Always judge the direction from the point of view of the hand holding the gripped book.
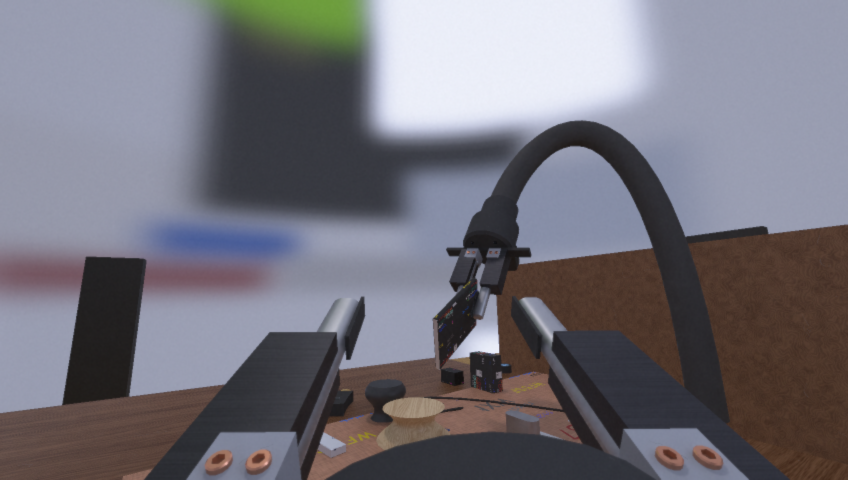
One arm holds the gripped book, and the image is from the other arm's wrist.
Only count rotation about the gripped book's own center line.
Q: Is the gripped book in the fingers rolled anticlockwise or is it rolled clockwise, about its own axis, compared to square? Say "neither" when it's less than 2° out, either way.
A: Anticlockwise
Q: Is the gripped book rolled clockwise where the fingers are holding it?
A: No
